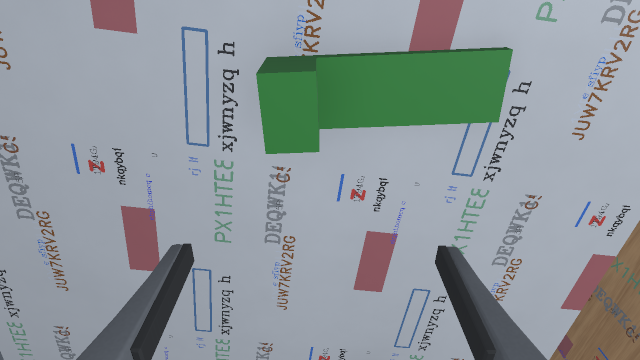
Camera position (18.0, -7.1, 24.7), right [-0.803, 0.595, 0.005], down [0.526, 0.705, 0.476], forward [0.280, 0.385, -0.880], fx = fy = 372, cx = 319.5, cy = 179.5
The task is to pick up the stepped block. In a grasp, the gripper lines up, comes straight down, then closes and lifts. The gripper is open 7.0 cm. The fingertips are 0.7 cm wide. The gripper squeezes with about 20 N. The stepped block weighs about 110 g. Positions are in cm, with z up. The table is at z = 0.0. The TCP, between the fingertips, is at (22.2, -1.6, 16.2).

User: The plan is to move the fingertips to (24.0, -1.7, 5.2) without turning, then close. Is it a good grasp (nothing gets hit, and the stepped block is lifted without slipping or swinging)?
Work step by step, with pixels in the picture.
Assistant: Open fingertips: (226, 138) and (350, 140)
Their height above the table: 5.2 cm
Way in: clear.
Between the pads: nothing. They close 0.5 cm short of it.
Answer: No.
